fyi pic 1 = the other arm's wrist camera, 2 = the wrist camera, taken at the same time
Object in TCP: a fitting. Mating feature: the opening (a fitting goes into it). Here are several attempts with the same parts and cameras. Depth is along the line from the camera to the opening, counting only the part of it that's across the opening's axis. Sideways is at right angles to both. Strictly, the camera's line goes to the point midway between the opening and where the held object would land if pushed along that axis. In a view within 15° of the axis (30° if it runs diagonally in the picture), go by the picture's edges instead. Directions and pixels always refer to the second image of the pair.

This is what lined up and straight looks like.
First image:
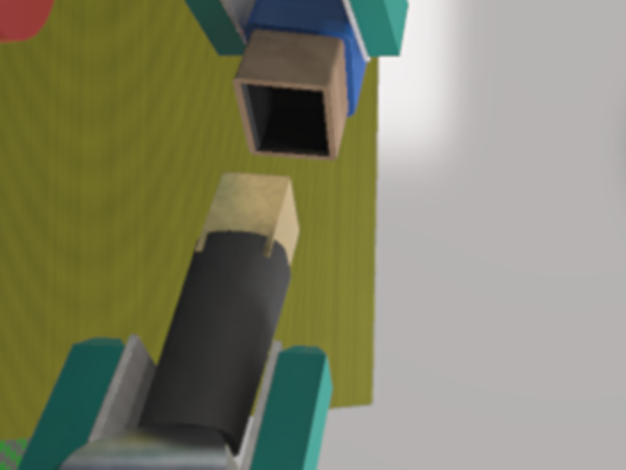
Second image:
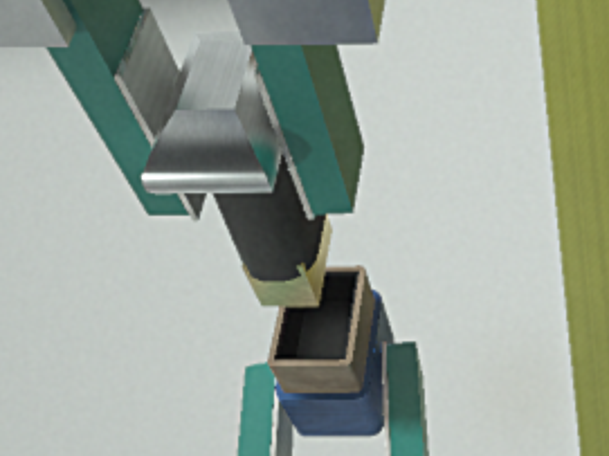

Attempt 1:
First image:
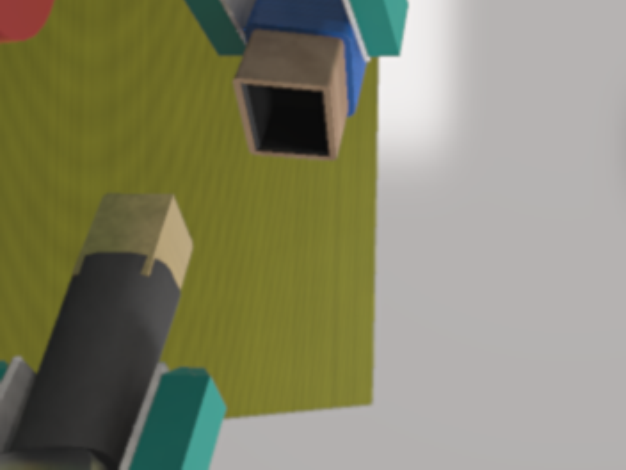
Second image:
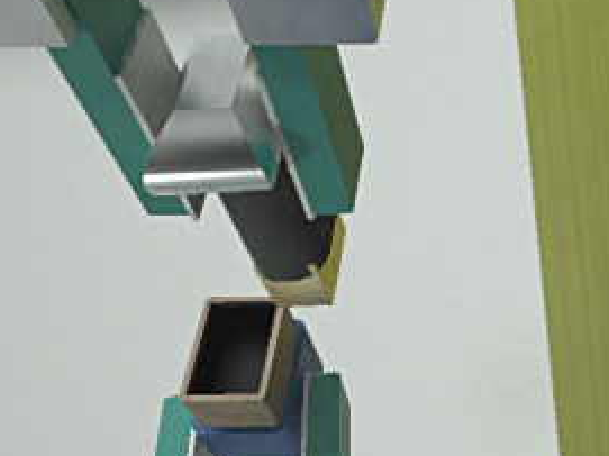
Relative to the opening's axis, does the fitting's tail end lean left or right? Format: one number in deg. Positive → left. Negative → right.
3
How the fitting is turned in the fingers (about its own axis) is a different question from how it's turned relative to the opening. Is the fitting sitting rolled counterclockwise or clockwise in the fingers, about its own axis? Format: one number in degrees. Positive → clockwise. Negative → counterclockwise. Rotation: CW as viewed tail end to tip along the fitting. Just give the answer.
0
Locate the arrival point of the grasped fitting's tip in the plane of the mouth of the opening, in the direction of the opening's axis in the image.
(333, 317)
